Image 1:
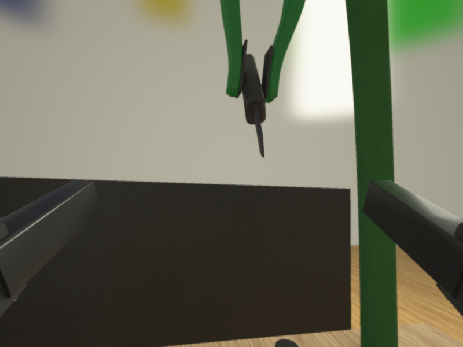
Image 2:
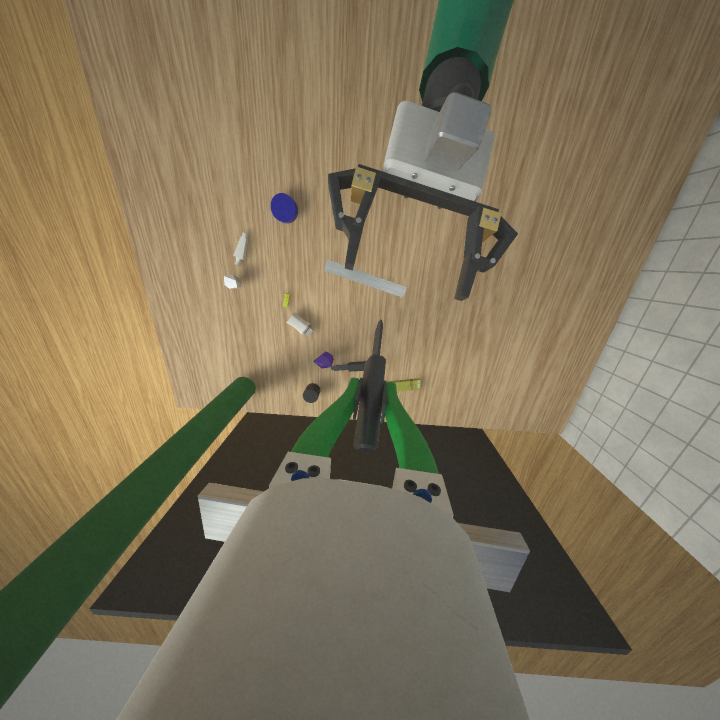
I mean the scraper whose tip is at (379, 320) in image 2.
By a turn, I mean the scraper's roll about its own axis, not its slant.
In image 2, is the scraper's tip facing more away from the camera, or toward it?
away
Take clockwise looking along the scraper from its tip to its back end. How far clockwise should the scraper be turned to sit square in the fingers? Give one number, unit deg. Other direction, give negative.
19.3
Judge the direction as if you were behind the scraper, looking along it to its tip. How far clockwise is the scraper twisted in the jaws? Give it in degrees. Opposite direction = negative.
19.3
